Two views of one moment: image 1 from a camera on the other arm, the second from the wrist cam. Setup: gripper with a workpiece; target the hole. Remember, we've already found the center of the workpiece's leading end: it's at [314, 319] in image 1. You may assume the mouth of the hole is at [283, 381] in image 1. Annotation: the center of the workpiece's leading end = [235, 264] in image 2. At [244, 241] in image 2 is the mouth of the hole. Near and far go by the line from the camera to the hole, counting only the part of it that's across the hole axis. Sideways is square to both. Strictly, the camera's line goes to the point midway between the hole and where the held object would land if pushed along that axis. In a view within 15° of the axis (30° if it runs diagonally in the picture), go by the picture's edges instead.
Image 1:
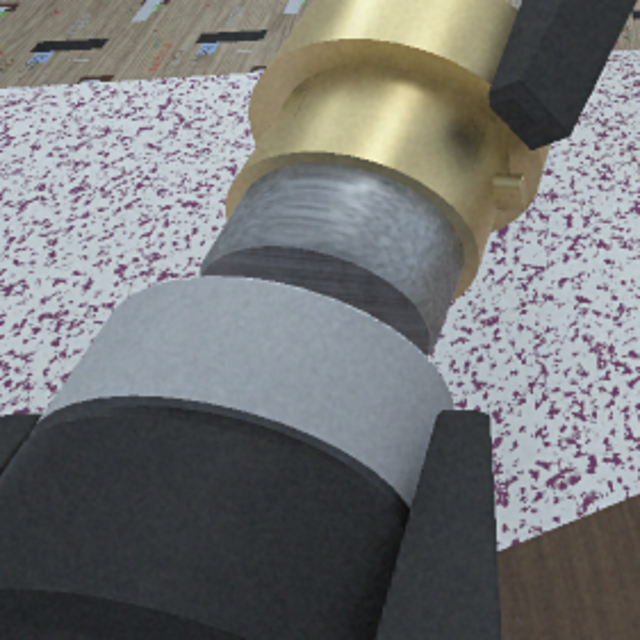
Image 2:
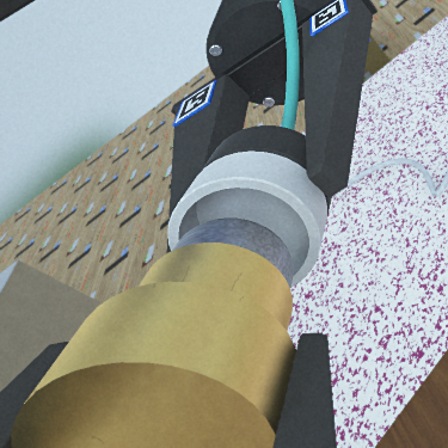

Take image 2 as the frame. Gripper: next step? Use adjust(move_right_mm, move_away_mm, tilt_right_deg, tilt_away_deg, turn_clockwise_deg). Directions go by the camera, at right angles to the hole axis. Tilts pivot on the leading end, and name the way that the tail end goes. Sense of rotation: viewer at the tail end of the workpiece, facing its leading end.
adjust(-0.1, -0.2, 0, 0, 0)
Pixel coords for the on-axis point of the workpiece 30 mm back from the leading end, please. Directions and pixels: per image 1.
[415, 107]
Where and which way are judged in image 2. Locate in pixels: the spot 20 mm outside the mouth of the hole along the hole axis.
[210, 317]
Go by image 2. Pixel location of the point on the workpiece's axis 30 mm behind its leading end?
[169, 411]
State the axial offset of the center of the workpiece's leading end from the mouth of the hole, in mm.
6.5 mm
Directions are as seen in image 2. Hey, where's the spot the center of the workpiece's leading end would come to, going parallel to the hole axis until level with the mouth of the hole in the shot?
[244, 242]
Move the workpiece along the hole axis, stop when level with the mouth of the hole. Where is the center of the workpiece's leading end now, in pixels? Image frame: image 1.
[284, 382]
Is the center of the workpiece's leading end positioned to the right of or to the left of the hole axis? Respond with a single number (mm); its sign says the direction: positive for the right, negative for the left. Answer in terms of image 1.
0.2
